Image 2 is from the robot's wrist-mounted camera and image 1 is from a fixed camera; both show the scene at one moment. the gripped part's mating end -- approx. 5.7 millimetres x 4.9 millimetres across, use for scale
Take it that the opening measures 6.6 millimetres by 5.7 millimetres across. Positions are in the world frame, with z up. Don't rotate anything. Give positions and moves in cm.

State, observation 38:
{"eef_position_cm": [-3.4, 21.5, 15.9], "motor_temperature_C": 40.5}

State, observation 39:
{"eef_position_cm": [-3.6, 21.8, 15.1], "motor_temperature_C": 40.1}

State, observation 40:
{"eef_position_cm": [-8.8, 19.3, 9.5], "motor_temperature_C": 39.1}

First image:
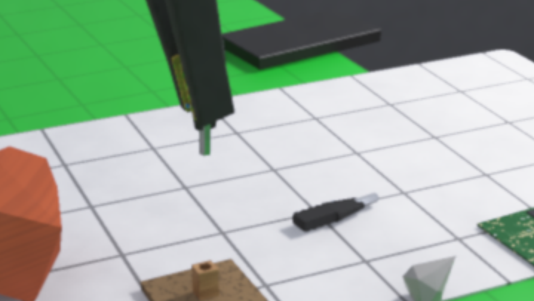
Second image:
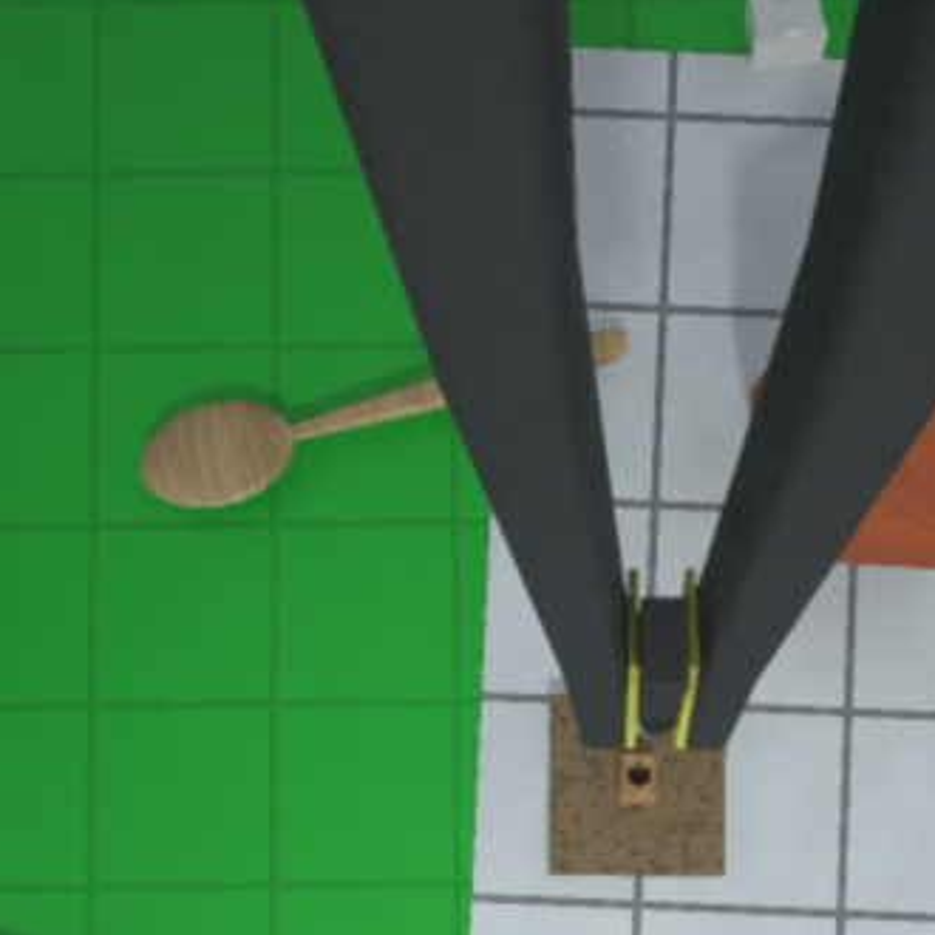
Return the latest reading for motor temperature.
39.1 C
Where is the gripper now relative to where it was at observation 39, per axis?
[-5.2, -2.5, -5.6]
